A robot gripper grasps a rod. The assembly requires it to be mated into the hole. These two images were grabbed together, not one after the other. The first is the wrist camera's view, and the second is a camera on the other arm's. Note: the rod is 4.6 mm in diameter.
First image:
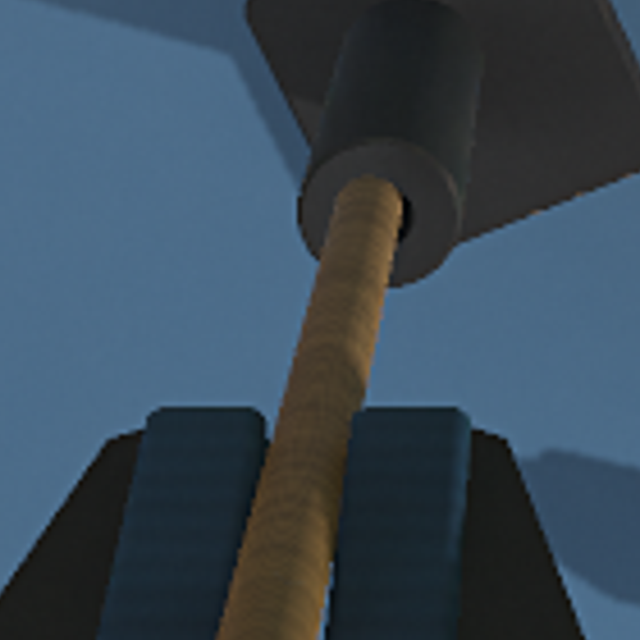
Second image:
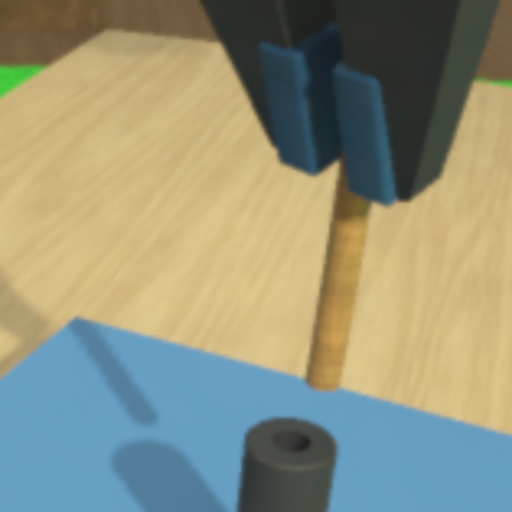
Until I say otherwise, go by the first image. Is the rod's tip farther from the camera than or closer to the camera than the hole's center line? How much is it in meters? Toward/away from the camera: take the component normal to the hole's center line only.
Closer, 0.0044 m
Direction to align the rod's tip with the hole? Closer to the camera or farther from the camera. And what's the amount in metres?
Farther, 0.0044 m
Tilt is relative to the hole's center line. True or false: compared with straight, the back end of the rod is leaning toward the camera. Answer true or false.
true
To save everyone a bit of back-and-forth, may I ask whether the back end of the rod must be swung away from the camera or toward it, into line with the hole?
Away
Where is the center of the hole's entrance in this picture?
(379, 216)
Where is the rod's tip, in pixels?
(368, 207)
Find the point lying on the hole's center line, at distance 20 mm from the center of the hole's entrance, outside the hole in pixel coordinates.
(345, 377)
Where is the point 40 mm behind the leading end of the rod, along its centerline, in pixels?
(282, 575)
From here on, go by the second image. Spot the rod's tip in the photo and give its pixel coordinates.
(322, 382)
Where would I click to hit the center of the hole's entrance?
(291, 440)
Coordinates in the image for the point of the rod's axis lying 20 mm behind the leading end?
(347, 236)
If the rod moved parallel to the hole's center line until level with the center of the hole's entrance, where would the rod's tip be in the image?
(315, 429)
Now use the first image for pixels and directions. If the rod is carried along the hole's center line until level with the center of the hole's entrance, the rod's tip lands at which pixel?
(379, 159)
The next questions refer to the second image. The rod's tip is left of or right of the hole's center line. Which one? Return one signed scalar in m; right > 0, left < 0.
0.0029
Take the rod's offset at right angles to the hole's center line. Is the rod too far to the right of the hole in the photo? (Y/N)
Y
